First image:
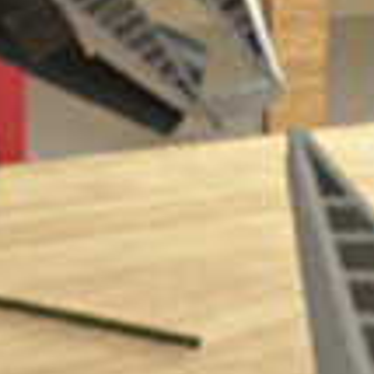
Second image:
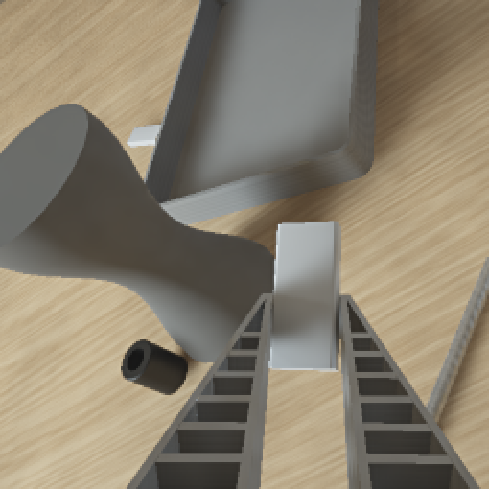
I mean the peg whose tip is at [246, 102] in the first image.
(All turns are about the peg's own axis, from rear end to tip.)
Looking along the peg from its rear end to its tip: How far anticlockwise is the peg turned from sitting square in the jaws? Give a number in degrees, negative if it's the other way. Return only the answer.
15
